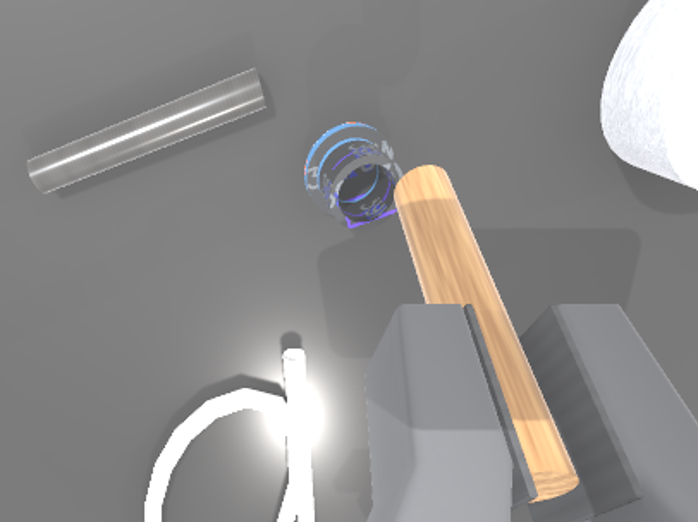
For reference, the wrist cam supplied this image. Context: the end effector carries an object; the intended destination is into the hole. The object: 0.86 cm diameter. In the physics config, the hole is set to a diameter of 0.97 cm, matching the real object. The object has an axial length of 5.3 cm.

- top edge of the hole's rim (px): (372, 164)
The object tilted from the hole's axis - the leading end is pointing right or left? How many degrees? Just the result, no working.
right, 1°
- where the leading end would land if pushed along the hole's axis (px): (417, 186)
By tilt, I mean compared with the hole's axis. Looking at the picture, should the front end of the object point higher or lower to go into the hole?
lower
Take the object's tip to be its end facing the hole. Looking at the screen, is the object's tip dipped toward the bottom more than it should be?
No
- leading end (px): (420, 189)
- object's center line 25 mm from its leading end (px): (460, 297)
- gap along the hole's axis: 1.4 mm
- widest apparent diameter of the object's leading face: 59 px
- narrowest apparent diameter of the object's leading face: 41 px
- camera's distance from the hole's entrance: 9.2 cm
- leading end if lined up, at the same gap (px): (369, 196)
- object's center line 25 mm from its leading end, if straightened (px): (487, 248)
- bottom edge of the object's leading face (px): (412, 211)
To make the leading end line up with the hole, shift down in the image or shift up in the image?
down
